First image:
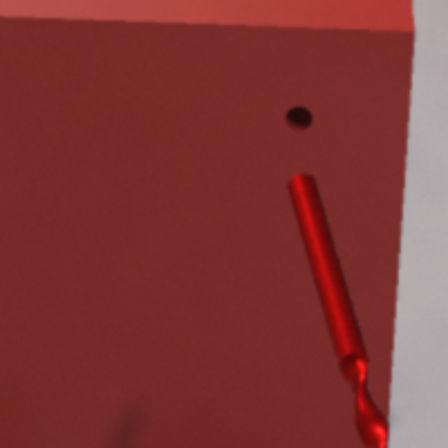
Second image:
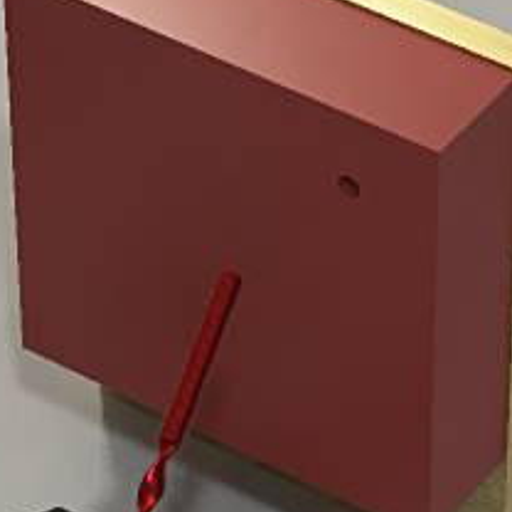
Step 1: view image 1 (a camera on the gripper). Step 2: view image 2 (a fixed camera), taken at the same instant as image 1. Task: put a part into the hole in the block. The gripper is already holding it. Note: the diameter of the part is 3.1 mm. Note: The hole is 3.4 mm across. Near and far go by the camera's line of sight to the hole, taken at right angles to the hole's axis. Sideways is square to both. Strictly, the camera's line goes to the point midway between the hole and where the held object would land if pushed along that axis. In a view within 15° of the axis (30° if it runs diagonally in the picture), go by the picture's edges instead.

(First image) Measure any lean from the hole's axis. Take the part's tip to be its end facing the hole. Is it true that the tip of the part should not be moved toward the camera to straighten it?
Yes
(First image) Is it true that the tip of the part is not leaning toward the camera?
No
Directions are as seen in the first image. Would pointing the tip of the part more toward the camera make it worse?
Yes
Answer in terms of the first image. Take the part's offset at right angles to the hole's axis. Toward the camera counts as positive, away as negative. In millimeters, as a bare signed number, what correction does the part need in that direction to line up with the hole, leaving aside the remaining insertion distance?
-5
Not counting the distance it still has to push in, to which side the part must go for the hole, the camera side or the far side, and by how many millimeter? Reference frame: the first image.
To the far side, 5 mm.
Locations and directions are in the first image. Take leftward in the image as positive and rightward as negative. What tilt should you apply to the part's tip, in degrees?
-14°
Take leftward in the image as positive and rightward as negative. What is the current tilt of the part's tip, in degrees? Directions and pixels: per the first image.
14°
